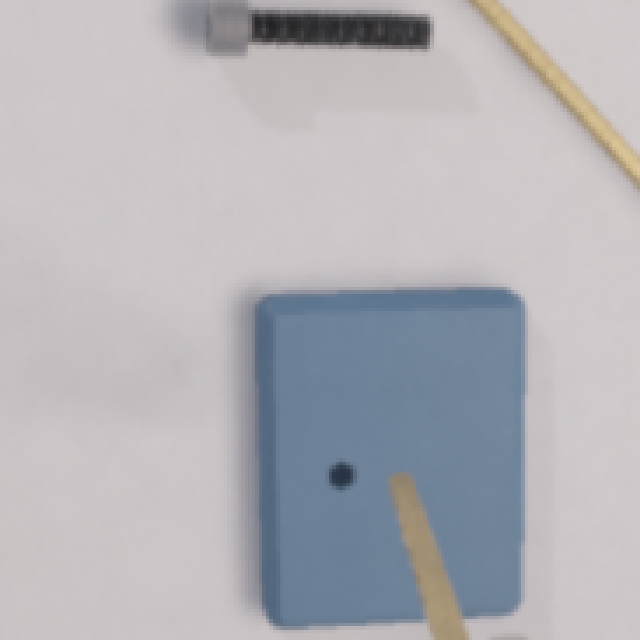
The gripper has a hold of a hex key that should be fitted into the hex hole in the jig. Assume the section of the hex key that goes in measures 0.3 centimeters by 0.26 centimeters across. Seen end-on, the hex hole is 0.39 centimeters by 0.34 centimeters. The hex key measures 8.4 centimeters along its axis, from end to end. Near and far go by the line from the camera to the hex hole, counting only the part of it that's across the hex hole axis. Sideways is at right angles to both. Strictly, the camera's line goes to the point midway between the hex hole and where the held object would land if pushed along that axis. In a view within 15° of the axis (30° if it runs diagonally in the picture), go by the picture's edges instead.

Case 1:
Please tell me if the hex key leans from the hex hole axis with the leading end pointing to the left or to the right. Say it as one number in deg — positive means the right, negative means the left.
+4
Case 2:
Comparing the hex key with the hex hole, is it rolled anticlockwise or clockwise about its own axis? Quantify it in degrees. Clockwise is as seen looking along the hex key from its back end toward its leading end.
Unclear from this view: probably between 22° clockwise and 14° anticlockwise. I'd look again from closer, or from another side.
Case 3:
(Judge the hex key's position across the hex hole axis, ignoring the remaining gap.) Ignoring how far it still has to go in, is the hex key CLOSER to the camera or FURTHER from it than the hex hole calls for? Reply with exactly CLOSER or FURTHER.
CLOSER
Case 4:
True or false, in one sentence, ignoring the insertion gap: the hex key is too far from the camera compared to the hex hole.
False, it is not too far from the camera.
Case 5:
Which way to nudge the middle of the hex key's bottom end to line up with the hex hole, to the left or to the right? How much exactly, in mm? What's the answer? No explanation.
left, 5.6 mm
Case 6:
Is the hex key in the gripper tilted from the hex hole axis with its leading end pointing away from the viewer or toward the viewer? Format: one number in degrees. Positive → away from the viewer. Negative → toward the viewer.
+4
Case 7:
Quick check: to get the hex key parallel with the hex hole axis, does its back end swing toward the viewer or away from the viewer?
away
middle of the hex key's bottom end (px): (400, 483)
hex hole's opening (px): (341, 475)
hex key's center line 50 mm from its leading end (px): (445, 621)
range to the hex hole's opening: 21.2 cm
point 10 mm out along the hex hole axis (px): (352, 495)
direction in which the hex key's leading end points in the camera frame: [-0.07, -0.17, 0.98]
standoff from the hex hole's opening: 24.0 mm
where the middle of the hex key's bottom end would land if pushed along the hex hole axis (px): (369, 436)
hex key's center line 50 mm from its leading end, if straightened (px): (498, 628)
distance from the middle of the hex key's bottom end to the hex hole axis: 6.2 mm
